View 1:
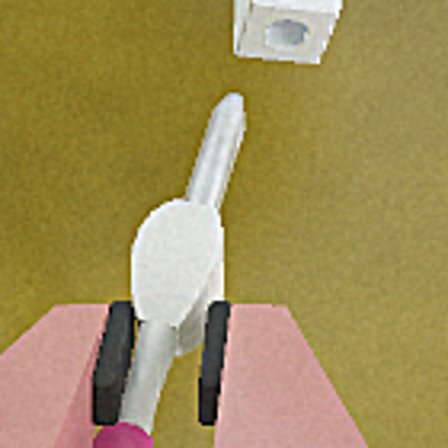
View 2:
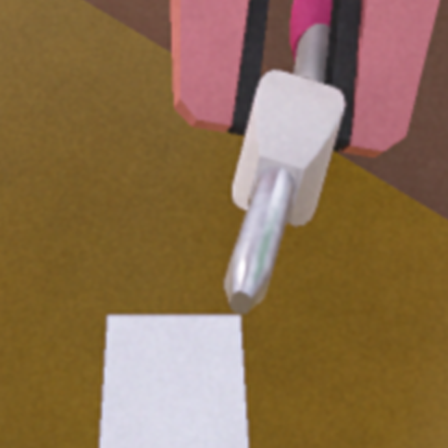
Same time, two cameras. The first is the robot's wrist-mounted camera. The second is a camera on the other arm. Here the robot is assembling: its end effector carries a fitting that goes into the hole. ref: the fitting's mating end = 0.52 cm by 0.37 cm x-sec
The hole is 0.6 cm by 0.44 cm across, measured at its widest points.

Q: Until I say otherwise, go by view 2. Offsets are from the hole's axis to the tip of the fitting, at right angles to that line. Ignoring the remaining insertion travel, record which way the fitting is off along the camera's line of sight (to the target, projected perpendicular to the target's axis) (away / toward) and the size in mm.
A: Away, 0.8 mm
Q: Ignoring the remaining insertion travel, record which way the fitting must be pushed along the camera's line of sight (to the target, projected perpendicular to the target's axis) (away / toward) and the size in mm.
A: Toward, 0.8 mm
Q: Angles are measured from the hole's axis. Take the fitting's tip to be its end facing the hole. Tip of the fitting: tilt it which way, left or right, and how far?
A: 14° to the right
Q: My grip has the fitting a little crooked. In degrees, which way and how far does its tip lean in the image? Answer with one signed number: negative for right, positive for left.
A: 14°
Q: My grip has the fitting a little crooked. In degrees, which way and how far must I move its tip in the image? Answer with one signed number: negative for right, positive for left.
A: -14°
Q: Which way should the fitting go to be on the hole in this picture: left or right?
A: left
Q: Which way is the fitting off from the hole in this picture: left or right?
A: right
